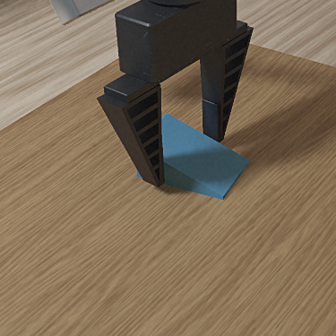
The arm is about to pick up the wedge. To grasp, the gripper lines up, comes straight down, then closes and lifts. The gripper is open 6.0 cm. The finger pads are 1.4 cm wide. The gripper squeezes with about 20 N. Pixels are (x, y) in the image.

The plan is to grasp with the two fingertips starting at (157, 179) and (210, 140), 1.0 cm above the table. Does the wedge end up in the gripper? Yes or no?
Yes
